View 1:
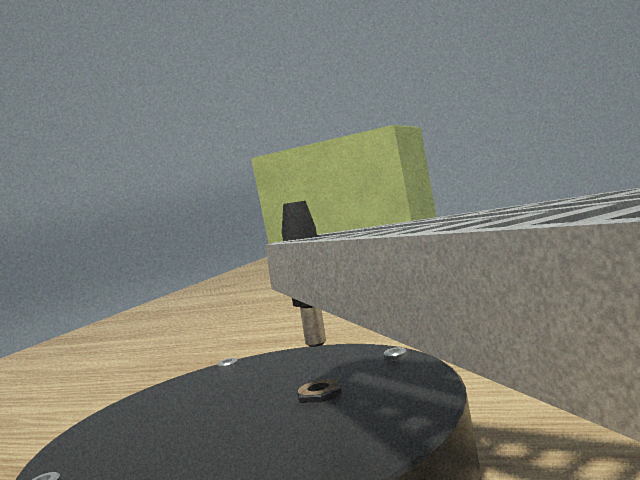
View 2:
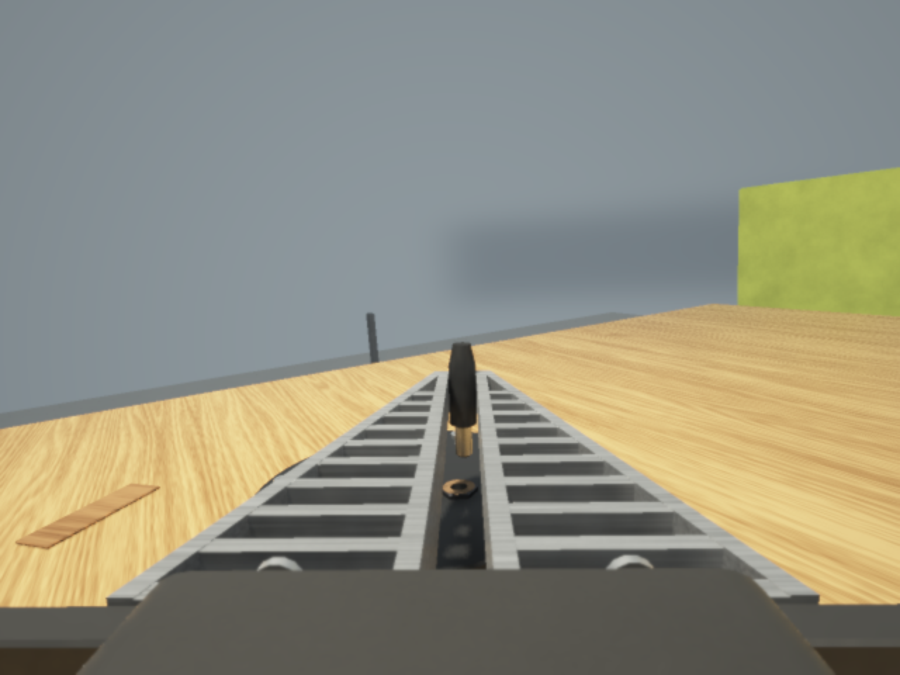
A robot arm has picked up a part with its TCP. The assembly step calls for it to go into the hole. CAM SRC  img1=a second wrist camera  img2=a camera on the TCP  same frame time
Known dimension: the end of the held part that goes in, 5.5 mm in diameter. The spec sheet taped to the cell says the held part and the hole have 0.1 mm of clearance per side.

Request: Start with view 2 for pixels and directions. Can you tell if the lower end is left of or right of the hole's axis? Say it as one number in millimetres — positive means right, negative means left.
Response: 2

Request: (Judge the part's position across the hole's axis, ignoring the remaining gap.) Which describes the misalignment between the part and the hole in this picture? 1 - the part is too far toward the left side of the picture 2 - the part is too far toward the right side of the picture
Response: 2

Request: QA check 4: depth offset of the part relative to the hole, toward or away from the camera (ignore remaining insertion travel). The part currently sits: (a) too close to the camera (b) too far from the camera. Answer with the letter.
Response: b

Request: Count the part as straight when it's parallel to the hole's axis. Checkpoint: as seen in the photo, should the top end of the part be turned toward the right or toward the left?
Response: left
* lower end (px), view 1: (316, 344)
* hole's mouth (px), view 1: (318, 387)
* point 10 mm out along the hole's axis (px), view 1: (310, 349)
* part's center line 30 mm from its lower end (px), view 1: (298, 229)
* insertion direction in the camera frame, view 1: [0.19, 0.98, 0.09]
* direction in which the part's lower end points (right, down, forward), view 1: [0.15, 0.99, 0.07]
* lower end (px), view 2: (463, 455)
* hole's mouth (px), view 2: (458, 486)
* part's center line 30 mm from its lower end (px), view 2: (462, 365)
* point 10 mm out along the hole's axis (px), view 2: (456, 457)
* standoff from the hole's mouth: 10 mm
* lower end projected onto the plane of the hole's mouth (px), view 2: (466, 485)
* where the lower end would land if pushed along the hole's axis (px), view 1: (323, 383)
